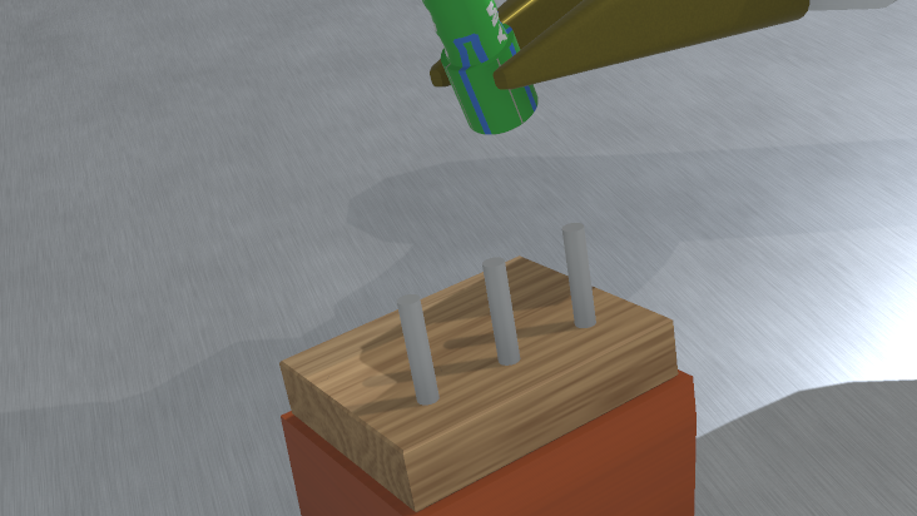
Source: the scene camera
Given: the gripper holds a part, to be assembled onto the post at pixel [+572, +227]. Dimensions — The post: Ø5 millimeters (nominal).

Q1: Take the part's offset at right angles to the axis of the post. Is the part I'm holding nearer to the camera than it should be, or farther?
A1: It's nearer than it should be.
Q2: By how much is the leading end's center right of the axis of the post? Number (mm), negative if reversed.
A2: -11.6
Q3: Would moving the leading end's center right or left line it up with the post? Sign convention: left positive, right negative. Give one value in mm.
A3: -11.6
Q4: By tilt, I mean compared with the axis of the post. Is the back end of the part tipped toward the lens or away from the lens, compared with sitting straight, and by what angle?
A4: Toward the lens, 19°
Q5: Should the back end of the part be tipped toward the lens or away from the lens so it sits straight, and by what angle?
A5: Away from the lens, 19°
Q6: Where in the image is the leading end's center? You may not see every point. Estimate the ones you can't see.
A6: [503, 110]
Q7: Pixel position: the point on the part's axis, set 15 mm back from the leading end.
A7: [480, 55]
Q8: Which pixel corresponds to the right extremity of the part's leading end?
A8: [538, 99]
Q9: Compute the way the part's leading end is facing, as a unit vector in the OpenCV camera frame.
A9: [0.38, 0.66, 0.65]
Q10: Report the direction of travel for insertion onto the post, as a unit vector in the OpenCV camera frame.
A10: [0.19, 0.88, 0.43]
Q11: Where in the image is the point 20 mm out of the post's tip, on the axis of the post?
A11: [562, 144]
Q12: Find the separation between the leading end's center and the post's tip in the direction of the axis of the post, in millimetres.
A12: 31.0
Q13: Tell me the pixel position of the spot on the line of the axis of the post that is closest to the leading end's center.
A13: [555, 96]
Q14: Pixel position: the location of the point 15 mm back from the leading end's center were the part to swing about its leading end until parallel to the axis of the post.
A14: [492, 42]
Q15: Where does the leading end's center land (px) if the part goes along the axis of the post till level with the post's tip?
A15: [522, 242]
